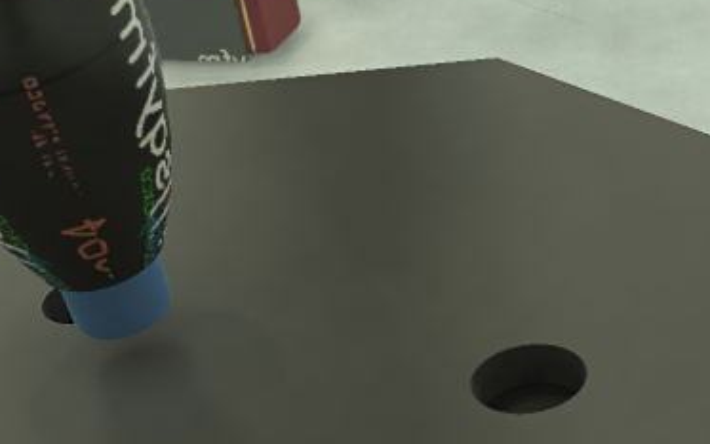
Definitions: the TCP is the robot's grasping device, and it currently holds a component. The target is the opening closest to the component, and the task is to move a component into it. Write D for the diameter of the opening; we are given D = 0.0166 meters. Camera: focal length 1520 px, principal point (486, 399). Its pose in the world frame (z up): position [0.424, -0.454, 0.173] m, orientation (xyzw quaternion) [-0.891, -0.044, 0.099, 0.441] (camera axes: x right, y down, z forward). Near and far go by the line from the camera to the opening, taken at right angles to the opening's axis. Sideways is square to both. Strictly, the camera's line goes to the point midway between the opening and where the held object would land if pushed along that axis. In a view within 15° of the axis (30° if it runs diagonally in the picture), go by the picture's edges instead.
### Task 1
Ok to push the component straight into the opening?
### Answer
No. Swing the component's upper end 2 deg right and 6 deg to the far side, pivoting on its tip. Shift the component 4.1 mm left and 16.0 mm to the far side. Then guide it straight in.

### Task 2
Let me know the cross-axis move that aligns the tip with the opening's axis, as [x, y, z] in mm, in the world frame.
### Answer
[-11.7, 11.7, 0.0]

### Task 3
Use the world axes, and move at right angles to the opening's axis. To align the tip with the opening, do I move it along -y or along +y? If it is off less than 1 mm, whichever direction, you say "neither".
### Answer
+y

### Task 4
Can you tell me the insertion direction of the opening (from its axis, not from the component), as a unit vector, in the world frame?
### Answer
[0.00, 0.00, -1.00]
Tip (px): (123, 307)
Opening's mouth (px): (92, 295)
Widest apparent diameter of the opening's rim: 103 px
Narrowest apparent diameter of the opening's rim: 49 px
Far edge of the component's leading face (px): (114, 281)
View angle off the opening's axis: 61 deg
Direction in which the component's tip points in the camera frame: [0.14, 0.72, 0.68]
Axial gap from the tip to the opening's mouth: 5.2 mm
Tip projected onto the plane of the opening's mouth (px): (133, 335)
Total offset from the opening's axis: 16.5 mm
